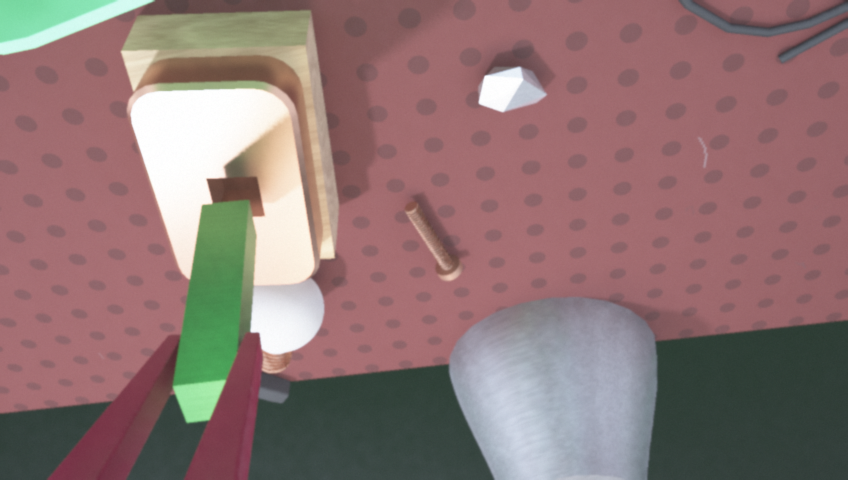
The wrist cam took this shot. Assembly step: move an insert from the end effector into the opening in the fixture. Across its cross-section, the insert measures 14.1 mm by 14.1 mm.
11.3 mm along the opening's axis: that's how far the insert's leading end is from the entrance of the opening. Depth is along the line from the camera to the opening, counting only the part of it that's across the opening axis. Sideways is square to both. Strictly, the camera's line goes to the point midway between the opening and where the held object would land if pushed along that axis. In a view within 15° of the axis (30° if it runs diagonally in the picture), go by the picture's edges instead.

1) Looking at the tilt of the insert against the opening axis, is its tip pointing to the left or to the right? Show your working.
Tip at x=229, y=220
50 mm back along its center line: x=216, y=343
If it were straight, that would be at x=195, y=343
The difference has a component of 20.4 px to the right
At about 4.04 px/mm, that's 20.4 / 4.04 = 5.0 mm
Its back end leans asin(5.0 / 50) = 6° that way, so its tip points to the left
So: left
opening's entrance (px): x=236, y=197
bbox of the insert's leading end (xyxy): [201, 199, 257, 239]
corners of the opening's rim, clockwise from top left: x=205, y=178, x=257, y=176, x=265, y=216, x=216, y=218
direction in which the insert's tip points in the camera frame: [-0.13, -0.64, 0.75]
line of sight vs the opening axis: 39°
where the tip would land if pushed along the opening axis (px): x=236, y=197
